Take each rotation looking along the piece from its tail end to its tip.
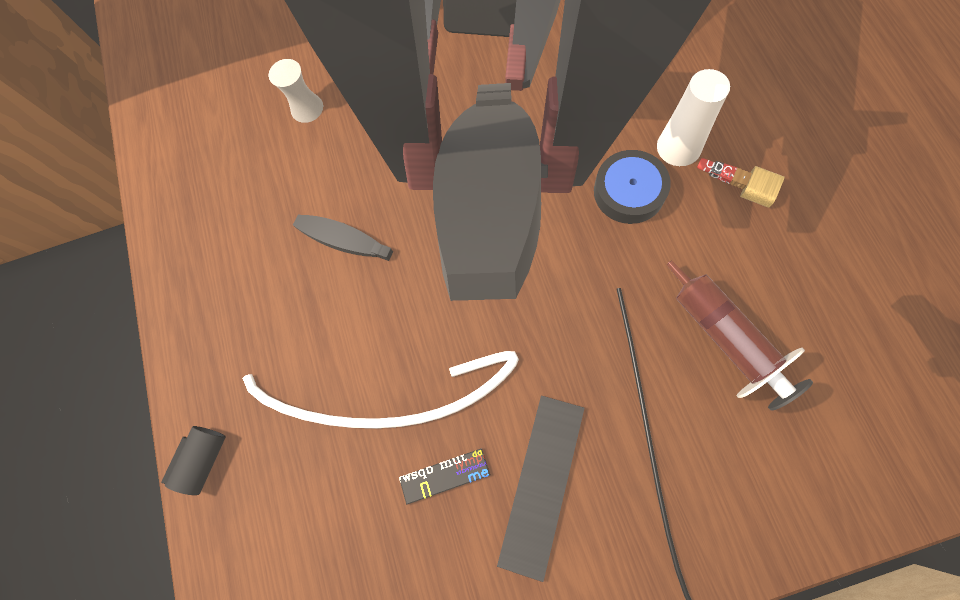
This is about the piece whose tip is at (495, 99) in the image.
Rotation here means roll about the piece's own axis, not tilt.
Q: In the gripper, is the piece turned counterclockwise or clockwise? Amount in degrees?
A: counterclockwise, 5°
